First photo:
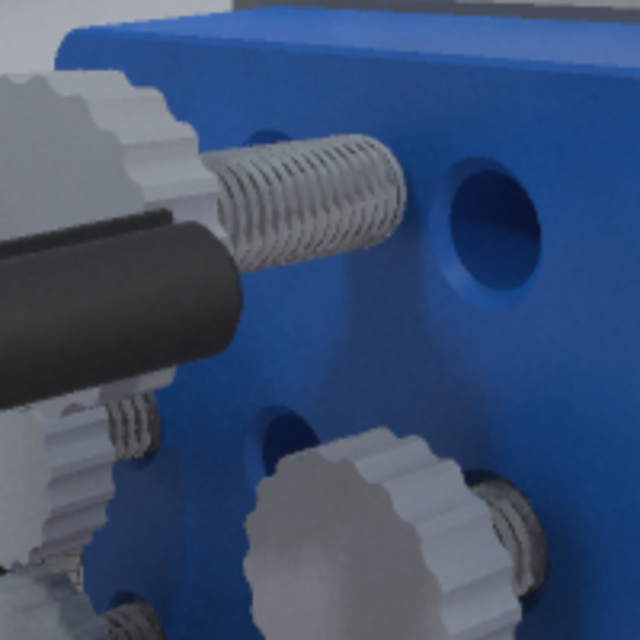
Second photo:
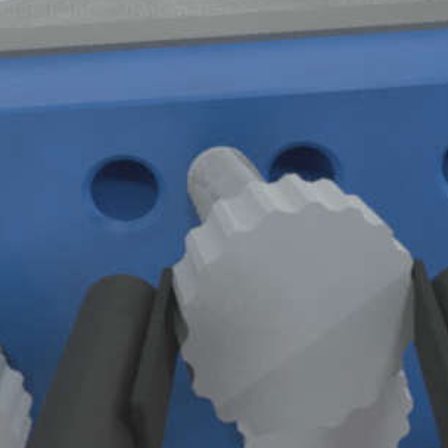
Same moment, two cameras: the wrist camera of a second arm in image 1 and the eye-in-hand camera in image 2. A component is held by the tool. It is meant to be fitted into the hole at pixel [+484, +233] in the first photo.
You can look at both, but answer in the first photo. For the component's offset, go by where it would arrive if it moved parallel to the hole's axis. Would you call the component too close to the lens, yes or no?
No
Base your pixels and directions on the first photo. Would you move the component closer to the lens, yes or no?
Yes
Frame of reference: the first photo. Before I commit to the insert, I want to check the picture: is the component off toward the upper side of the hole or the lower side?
It's off toward the upper side in the picture.
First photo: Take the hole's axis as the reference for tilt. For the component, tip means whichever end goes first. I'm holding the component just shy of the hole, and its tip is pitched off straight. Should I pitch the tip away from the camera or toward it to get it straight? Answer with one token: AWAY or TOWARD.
TOWARD
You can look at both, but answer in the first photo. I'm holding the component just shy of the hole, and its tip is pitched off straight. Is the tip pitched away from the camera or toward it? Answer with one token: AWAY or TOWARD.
AWAY
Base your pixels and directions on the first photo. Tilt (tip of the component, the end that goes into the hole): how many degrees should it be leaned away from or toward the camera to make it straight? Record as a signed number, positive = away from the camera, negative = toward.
-12°
